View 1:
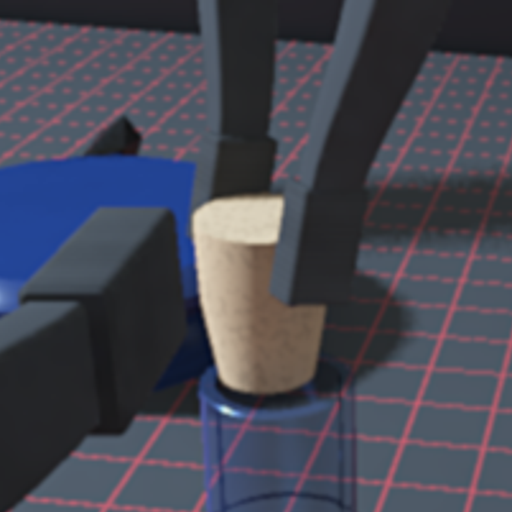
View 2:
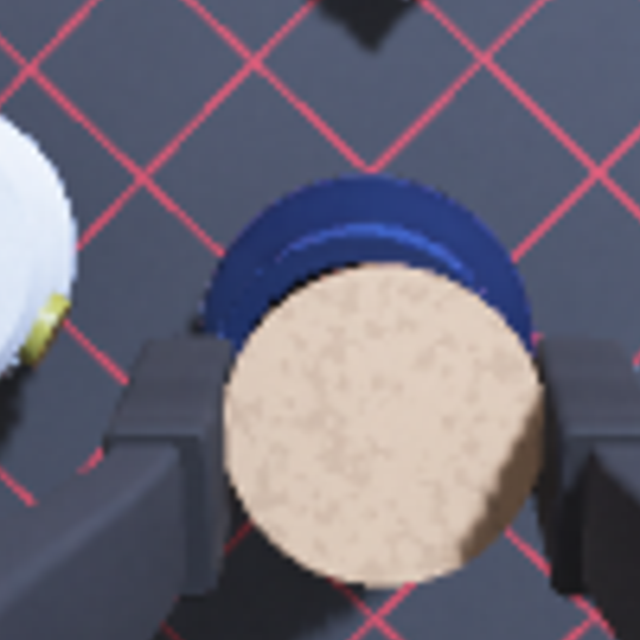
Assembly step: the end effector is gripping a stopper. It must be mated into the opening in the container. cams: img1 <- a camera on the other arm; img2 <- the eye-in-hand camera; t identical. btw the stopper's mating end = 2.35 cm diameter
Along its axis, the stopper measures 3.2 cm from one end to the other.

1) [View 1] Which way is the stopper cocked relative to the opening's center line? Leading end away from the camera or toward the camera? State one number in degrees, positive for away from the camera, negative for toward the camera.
0
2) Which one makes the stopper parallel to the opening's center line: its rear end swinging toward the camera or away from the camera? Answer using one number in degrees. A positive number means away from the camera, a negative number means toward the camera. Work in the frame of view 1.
0
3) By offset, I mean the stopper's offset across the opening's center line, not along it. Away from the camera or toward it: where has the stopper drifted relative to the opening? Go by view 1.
Away from it
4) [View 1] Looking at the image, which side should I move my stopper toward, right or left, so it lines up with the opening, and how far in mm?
Right, 2 mm
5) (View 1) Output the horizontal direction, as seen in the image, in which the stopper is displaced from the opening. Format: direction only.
left
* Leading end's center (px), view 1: (267, 371)
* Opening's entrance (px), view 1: (278, 380)
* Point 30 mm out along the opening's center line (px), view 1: (273, 235)
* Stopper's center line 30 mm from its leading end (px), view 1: (262, 226)
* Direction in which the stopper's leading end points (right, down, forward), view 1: [-0.05, 0.91, 0.41]
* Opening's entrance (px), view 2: (361, 387)
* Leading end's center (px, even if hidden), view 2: (384, 377)
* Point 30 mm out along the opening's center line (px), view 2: (356, 436)
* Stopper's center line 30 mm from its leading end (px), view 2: (384, 425)
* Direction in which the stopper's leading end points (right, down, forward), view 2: [0.00, -0.17, 0.99]
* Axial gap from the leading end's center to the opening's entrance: 1 mm
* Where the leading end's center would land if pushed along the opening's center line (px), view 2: (384, 375)
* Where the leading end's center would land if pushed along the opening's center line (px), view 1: (267, 377)
